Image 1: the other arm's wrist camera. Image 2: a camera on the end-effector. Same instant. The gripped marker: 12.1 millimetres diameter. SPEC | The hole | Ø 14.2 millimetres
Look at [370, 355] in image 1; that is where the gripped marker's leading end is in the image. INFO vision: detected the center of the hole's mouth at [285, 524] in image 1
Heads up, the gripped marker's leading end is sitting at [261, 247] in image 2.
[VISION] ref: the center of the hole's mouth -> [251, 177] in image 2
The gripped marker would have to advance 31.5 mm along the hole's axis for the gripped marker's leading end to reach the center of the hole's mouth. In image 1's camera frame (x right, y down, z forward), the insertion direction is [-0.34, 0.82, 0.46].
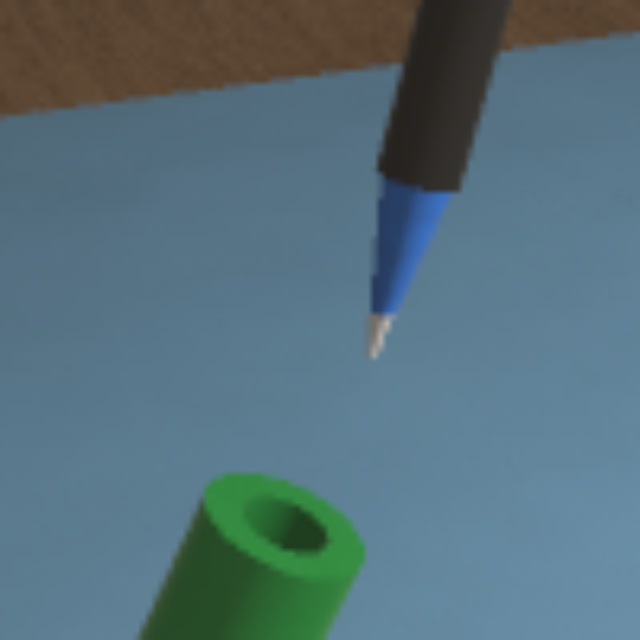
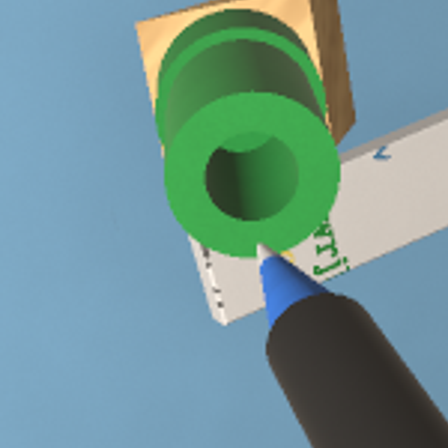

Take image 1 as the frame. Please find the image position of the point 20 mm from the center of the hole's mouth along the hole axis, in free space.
[336, 417]
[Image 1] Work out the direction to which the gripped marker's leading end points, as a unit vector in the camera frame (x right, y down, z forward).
[-0.19, 0.90, 0.40]
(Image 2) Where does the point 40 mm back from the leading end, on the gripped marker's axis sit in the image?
[355, 399]
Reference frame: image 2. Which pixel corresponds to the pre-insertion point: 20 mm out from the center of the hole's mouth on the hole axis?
[259, 220]
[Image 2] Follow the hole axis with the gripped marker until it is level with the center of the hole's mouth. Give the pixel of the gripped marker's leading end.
[248, 174]
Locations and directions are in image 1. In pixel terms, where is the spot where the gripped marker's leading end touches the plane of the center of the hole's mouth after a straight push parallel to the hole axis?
[287, 527]
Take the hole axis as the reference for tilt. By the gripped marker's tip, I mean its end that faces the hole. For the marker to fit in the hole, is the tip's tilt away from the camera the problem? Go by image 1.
No
